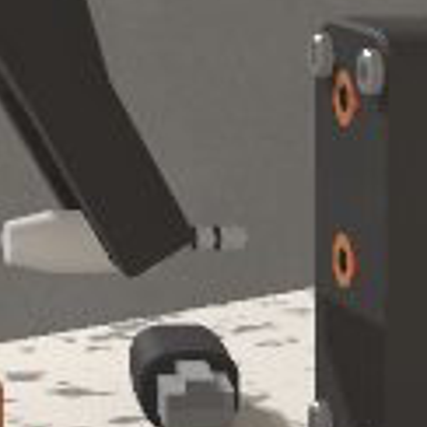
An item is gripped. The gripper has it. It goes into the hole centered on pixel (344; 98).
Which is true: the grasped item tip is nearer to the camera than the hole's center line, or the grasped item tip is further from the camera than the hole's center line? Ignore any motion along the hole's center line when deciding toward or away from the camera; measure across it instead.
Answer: Further
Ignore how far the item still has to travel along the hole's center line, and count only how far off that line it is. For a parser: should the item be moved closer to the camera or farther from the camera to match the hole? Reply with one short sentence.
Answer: It should be moved closer to the camera.
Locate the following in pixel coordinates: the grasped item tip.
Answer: [245, 237]
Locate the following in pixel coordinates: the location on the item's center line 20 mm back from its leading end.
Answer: [111, 240]
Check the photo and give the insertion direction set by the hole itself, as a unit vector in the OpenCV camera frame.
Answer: [0.90, -0.08, 0.42]
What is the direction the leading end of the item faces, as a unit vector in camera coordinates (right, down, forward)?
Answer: [0.90, -0.06, 0.42]
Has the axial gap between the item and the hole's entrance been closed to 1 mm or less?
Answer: No
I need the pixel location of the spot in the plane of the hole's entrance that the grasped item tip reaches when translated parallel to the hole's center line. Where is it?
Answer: [294, 235]
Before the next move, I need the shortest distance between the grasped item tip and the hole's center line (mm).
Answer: 31.3
